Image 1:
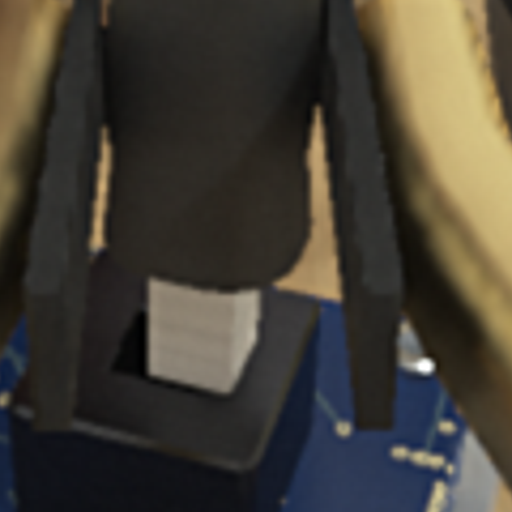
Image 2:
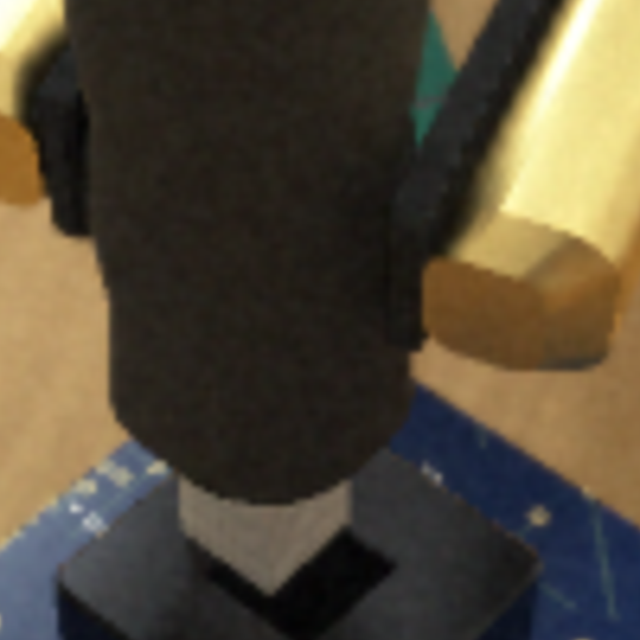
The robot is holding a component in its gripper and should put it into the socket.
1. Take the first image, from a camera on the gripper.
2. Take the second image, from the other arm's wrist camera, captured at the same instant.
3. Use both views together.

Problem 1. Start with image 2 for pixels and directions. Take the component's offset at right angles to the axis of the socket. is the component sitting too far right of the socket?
no
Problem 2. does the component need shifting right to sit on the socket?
yes
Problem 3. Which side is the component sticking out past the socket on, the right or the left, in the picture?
left
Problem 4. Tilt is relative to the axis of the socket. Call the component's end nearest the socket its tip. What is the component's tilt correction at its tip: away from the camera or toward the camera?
The tip needs 2° toward the camera.
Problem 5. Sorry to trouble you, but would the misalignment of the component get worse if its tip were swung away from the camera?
Yes
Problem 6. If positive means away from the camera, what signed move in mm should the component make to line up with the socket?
-2.2 mm
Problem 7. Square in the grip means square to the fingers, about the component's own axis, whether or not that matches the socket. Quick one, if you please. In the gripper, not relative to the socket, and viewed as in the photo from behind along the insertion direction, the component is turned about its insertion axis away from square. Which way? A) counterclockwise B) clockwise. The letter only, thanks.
B
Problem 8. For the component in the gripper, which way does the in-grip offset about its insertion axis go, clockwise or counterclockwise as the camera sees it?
clockwise
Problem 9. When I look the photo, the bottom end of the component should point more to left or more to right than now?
left
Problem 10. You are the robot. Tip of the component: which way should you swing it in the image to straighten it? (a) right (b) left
b
